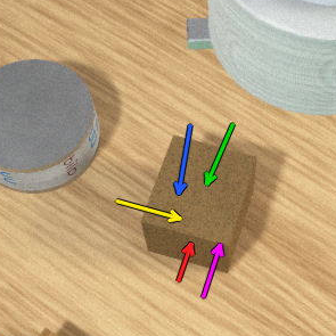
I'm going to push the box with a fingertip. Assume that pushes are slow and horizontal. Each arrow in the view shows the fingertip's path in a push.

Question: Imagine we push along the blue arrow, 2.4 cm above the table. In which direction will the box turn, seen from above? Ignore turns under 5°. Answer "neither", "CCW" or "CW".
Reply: CCW
